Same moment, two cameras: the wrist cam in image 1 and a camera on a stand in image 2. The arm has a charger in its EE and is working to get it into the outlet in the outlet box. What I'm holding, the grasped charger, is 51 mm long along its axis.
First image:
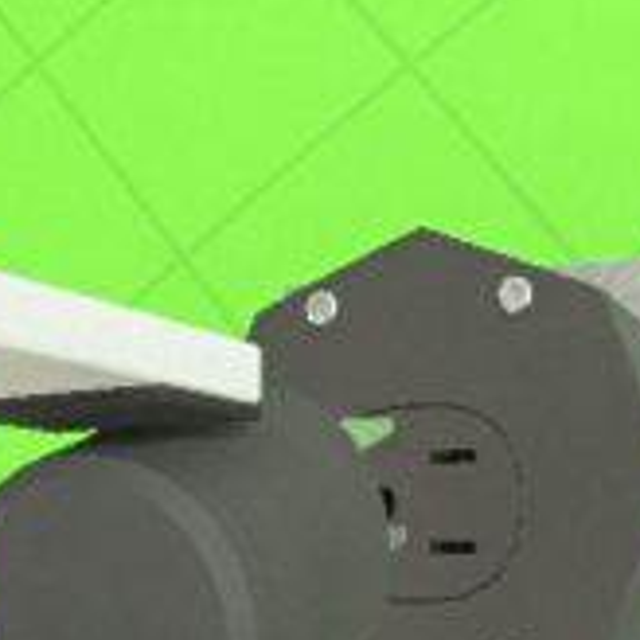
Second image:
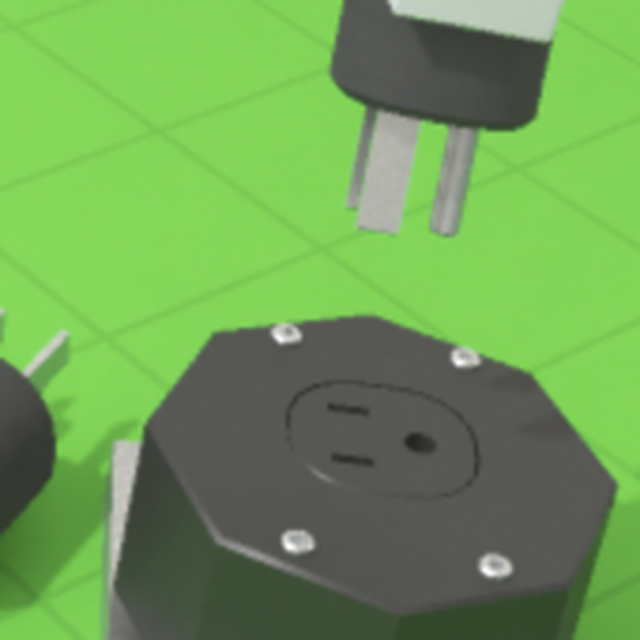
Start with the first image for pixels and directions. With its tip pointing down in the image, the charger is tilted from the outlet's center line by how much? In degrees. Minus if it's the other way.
-20
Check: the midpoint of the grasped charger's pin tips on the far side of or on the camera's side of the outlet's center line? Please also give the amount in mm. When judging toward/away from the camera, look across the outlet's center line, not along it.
camera's side, 4.5 mm
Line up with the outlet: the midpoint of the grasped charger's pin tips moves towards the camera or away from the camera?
away
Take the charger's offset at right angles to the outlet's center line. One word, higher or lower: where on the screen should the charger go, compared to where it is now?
lower
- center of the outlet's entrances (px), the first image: (418, 502)
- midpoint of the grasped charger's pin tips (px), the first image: (334, 480)
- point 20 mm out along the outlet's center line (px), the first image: (362, 493)
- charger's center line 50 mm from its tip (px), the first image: (99, 632)
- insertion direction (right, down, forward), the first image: [0.34, 0.00, 0.94]
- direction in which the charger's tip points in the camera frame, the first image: [0.35, -0.33, 0.88]
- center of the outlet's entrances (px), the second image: (383, 438)
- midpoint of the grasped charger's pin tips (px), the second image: (404, 226)
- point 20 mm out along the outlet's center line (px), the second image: (408, 334)
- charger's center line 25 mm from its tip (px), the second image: (437, 63)
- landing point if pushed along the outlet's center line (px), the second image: (354, 435)
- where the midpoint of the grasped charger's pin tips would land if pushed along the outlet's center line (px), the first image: (449, 501)
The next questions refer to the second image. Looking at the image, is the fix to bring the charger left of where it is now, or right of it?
The fix is to bring it right.
